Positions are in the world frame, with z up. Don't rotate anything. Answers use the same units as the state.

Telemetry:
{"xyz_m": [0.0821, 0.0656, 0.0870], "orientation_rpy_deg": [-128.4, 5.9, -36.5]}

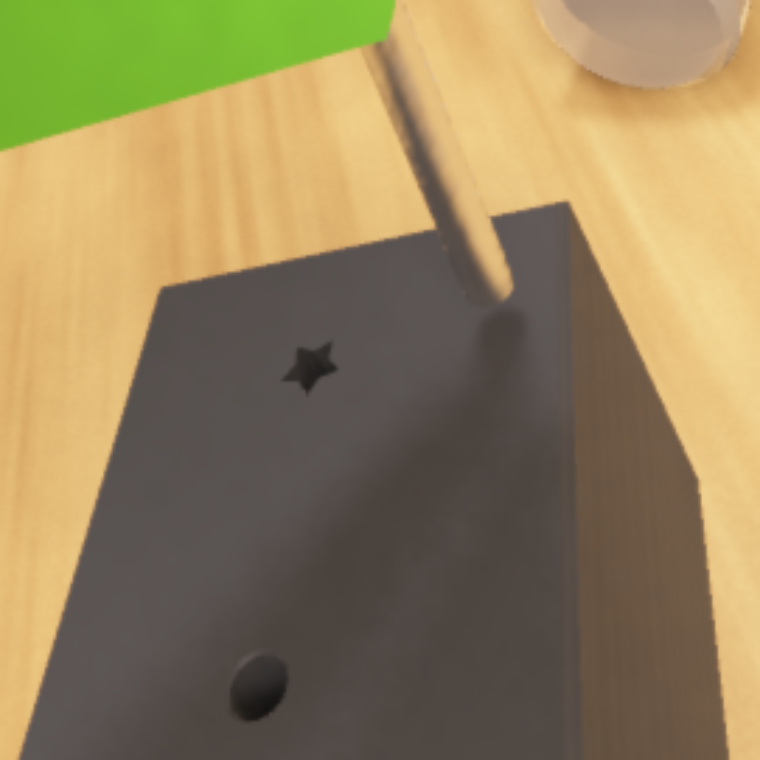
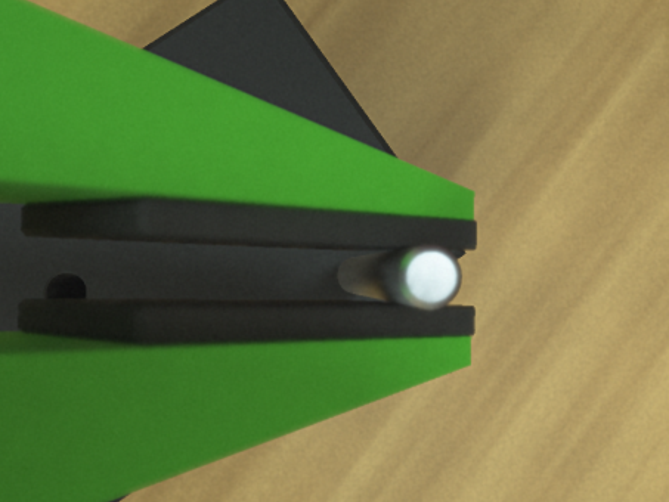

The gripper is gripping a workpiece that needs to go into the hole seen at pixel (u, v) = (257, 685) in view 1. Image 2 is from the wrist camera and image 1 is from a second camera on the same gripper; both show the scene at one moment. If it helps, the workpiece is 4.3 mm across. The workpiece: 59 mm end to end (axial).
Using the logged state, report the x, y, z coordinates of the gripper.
[0.0821, 0.0656, 0.0870]
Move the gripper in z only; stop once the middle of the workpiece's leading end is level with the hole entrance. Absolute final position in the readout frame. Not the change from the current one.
[0.0821, 0.0656, 0.0831]
